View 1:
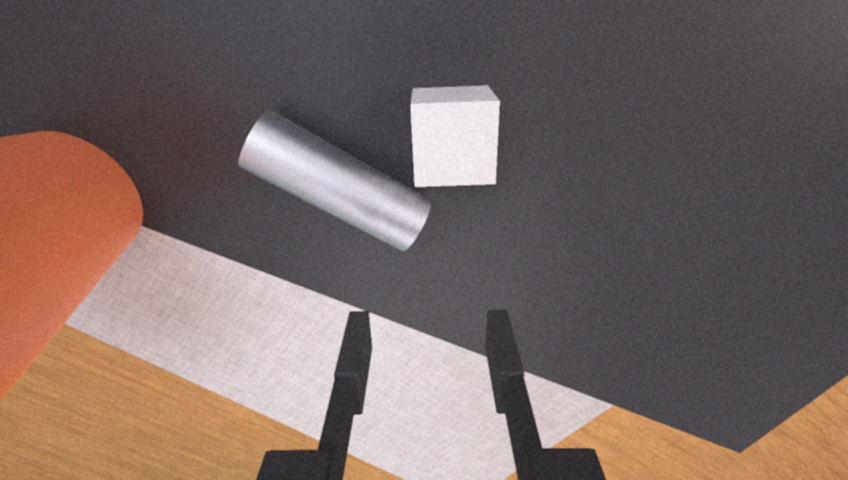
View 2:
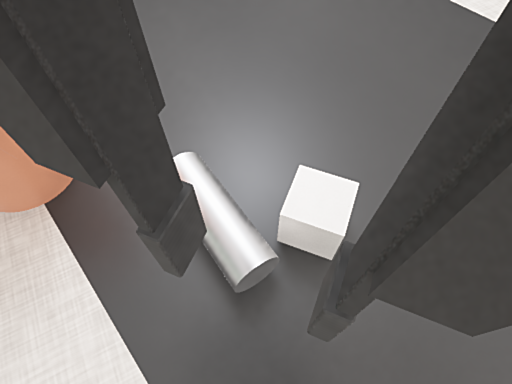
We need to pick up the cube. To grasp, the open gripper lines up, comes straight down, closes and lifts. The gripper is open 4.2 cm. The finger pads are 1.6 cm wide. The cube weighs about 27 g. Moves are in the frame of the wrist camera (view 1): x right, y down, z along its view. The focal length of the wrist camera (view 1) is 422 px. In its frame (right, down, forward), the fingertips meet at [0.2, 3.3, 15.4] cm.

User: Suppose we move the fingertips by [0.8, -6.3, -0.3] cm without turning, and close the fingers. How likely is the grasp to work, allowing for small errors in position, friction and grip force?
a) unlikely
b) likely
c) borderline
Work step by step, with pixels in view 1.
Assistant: Open fingertips: [391, 156] and [507, 154]
Their height above the table: 3.6 cm
Way in: clear.
Between the pads: nothing. They close 0.5 cm short of it.
Answer: a
